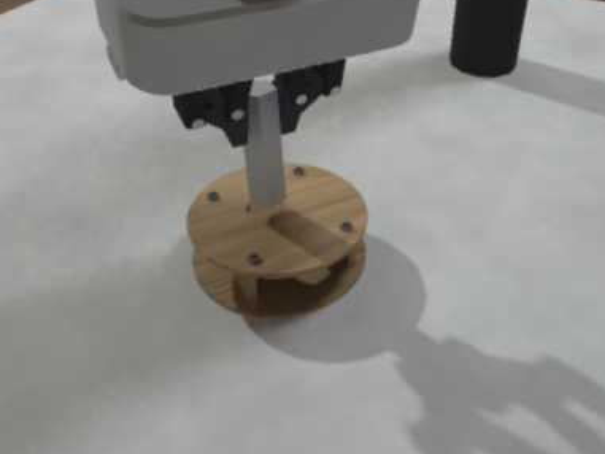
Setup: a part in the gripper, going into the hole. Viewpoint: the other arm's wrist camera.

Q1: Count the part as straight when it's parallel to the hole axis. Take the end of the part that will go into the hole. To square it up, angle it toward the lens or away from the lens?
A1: Away from the lens

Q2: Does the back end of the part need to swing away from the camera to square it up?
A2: No

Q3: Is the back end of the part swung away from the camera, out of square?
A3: Yes

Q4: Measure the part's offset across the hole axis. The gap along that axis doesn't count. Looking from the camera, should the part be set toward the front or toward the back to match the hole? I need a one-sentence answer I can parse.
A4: It should be set toward the back.

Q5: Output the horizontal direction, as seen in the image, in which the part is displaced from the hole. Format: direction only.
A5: right

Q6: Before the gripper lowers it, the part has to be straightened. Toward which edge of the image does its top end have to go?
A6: Right
